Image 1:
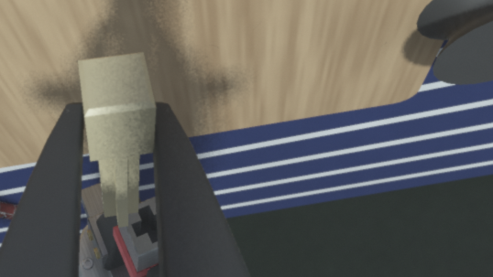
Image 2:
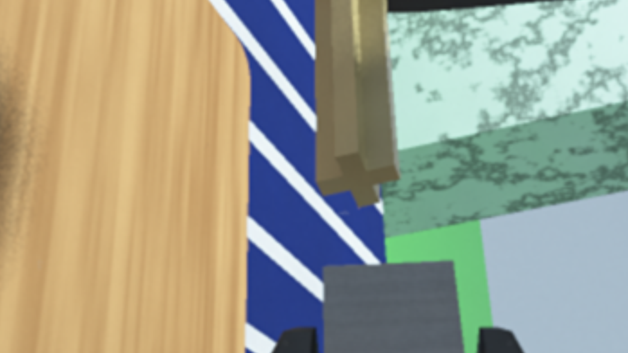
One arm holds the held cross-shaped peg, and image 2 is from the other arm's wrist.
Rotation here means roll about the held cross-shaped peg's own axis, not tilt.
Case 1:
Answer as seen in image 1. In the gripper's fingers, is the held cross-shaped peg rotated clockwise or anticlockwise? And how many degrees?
7.8° anticlockwise
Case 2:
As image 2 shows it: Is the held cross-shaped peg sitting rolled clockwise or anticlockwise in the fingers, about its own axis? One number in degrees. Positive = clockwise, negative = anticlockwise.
7.8
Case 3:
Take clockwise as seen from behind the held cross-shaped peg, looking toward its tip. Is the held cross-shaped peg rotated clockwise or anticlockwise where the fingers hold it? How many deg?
7.8° anticlockwise
